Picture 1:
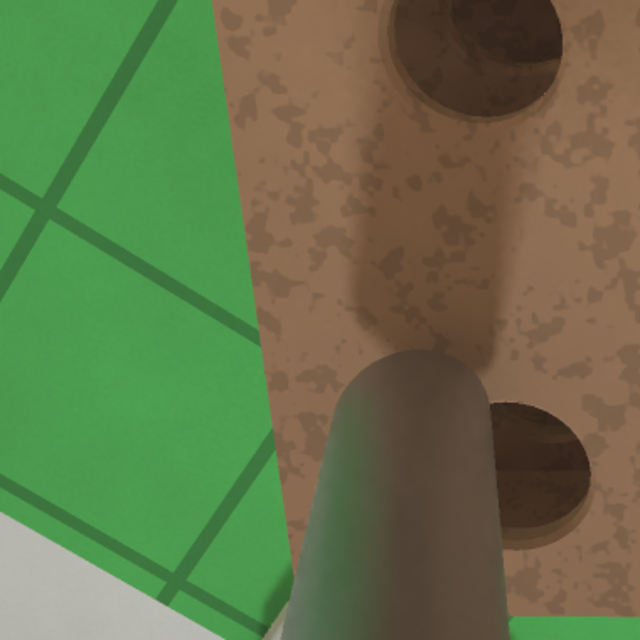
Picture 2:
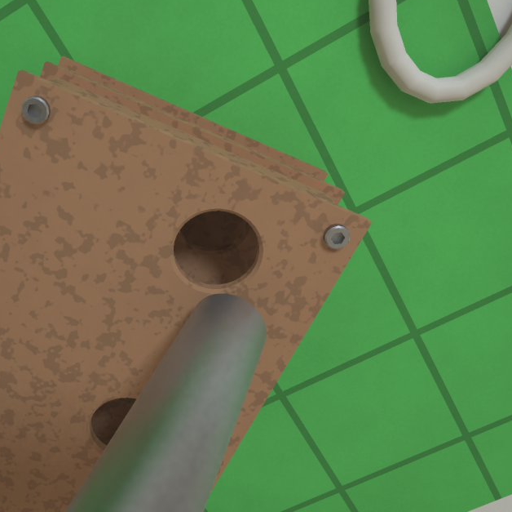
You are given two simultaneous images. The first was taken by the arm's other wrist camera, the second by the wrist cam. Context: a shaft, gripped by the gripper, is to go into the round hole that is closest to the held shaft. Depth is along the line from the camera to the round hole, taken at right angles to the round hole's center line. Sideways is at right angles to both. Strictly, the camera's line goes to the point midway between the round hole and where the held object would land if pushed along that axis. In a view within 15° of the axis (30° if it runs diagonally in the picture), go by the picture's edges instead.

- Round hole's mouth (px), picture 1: [509, 476]
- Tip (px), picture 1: [412, 424]
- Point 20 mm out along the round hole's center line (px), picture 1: [457, 615]
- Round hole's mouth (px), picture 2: [216, 252]
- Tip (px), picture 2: [228, 327]
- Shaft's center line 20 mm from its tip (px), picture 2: [197, 390]
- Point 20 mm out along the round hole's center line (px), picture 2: [222, 301]
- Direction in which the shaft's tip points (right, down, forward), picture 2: [0.34, -0.33, 0.88]
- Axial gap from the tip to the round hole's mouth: 7.0 mm
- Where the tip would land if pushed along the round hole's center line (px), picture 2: [225, 309]
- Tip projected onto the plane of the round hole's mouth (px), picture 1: [433, 385]

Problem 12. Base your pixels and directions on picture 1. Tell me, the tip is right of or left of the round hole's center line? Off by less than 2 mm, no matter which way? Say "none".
Left

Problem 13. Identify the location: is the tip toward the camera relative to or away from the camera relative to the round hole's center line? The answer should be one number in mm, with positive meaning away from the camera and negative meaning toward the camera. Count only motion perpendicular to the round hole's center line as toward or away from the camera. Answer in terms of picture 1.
-7.3

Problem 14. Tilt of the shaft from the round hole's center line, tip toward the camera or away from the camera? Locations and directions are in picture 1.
Away

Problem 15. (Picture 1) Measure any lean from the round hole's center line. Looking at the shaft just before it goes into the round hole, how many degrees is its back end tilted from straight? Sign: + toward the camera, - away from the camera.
+16°
